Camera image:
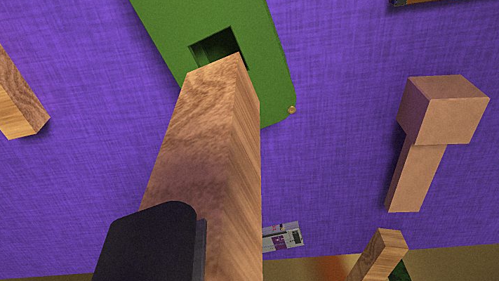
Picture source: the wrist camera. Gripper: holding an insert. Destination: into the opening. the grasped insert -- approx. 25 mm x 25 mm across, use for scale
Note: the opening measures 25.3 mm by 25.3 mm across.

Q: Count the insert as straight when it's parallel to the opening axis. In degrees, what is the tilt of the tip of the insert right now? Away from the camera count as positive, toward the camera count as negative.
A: -1.9°
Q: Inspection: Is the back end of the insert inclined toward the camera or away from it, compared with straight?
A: The back end is inclined 1.9° away from the camera.
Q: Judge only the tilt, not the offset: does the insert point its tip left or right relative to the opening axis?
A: right
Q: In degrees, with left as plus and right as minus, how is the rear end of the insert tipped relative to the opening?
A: +1.6°
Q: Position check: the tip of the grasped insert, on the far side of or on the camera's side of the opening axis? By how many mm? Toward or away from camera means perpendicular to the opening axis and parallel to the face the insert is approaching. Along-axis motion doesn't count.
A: camera's side, 2.2 mm
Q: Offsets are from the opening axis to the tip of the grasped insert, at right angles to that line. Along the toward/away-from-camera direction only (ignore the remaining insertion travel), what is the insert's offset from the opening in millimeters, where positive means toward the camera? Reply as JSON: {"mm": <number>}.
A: {"mm": 2.2}
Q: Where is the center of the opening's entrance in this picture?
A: (218,59)
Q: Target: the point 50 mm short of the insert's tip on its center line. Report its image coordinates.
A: (214,153)
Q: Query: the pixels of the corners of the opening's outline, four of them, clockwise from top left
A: (187,47), (230,26), (249,70), (208,88)
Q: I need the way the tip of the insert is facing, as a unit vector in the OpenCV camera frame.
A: [0.05, -0.67, 0.74]
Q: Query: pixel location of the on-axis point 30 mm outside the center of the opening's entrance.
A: (215,81)
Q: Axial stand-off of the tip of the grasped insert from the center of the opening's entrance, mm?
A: 39.9 mm
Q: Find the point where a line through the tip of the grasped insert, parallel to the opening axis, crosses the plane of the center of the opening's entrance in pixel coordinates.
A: (226,56)
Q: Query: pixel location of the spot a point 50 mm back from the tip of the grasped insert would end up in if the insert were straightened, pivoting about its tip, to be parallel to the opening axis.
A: (218,150)
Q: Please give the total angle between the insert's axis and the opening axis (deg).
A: 2.5°
